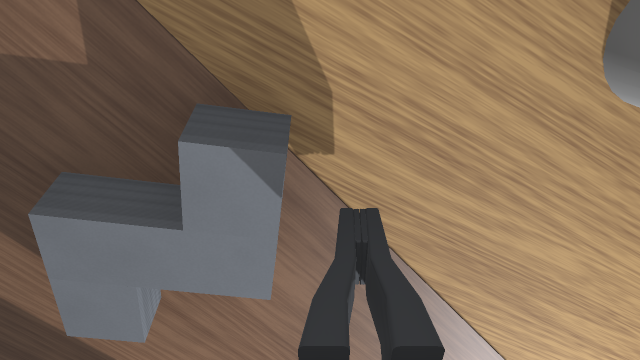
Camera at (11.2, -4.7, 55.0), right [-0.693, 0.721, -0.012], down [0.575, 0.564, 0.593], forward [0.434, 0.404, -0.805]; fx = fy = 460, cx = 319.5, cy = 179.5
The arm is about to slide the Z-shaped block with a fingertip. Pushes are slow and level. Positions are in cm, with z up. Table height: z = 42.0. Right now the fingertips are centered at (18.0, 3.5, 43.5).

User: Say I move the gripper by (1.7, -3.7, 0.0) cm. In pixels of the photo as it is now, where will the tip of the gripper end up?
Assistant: (239, 197)

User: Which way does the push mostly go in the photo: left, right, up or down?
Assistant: left

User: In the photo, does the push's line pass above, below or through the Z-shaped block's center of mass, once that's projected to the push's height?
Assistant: Above it

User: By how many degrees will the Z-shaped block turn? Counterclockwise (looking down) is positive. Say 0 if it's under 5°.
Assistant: 14
